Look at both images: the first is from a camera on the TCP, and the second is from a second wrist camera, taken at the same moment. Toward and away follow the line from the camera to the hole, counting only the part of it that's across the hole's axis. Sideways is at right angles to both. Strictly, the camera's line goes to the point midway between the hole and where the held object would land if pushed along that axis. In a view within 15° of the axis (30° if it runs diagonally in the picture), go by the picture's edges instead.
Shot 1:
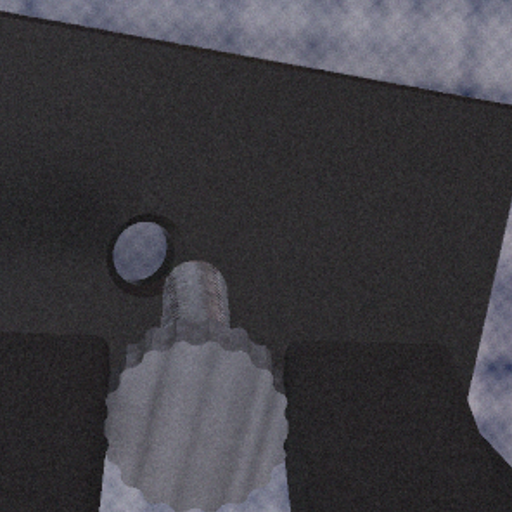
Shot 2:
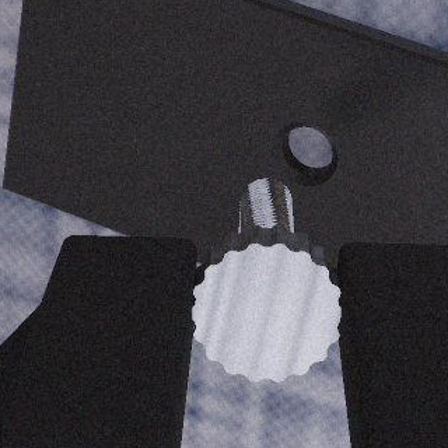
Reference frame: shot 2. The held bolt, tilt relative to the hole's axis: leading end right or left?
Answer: Left

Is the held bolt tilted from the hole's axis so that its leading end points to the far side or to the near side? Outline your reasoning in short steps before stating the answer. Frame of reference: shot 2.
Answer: Leading end at (266, 201)
20 mm back along its center line: (266, 287)
If it were straight, that would be at (182, 304)
The difference has a component of 56.2 px to the near side
At about 9.67 px/mm, that's 56.2 / 9.67 = 5.8 mm
Its back end leans asin(5.8 / 20) = 17° that way, so its leading end points to the far side
Answer: Far side

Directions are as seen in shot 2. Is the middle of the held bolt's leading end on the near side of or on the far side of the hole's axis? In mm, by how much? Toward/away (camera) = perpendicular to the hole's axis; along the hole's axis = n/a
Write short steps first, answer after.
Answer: Shot 2: leading end at (266, 201), hole at (304, 154)
Shot 1: leading end at (195, 289), hole at (147, 255)
Let g be the gap along the axis, d the offset away from shot 2's camera, and s the offset to the right in shot 2
s ≈ 0.0 mm
In shot 2 it looks 5.8 mm out along the axis: 0.51 g + 0.86 d = 5.8
In shot 1 it looks 0.2 mm across the axis (down is positive): -1.0 d + 0.01 s = 0.2
Solving: g = 11.7 mm, d = -0.2 mm
Answer: 0.2 mm to the near side
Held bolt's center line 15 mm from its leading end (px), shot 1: (195, 365)
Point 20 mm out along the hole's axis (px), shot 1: (237, 312)
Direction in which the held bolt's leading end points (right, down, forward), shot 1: [0.01, -0.35, 0.94]
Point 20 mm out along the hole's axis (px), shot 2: (232, 242)
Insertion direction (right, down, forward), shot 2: [0.36, -0.42, 0.83]
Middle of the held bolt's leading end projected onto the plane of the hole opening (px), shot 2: (305, 153)
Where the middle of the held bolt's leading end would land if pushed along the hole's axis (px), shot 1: (146, 258)
